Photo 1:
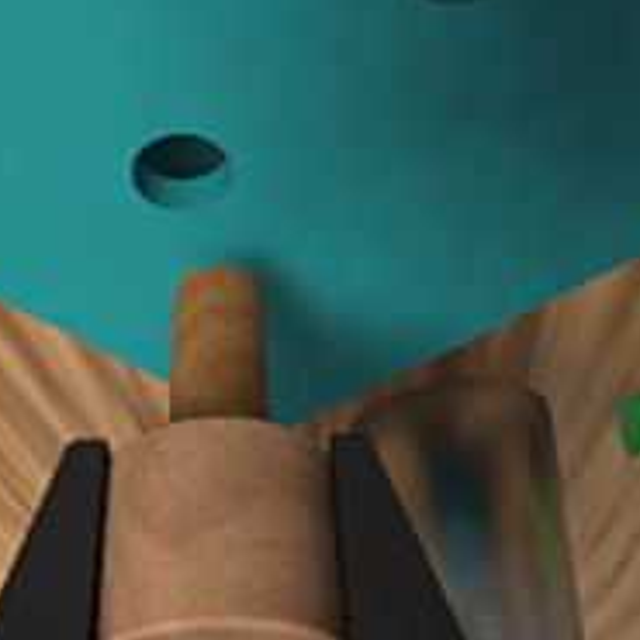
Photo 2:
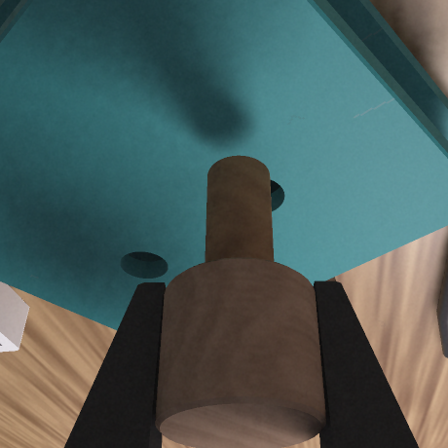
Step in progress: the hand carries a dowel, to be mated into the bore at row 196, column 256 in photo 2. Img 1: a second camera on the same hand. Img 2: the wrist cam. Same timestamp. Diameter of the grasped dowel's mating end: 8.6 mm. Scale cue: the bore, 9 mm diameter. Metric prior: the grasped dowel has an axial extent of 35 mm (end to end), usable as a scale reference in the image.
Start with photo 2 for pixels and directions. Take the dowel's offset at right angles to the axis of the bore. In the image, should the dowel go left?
No
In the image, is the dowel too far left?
Yes
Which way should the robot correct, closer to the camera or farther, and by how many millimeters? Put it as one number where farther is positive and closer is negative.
+10.3 mm
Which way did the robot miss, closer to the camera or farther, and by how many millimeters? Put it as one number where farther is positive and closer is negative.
-10.3 mm
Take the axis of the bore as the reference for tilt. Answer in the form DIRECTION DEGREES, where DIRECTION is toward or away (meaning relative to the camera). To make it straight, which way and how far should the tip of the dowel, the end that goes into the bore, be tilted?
away 2
